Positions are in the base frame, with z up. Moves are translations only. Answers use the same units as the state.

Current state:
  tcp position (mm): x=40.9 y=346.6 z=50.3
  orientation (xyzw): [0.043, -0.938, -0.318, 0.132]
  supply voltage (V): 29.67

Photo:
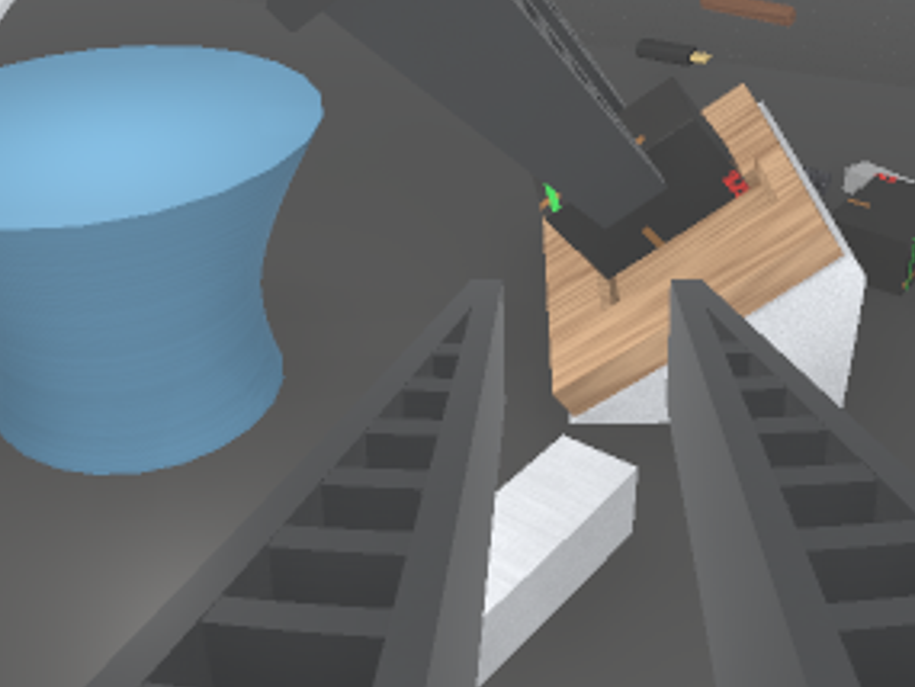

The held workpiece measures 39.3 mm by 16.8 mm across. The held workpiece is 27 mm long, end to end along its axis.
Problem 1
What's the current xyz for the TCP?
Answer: x=40.9 y=346.6 z=50.3
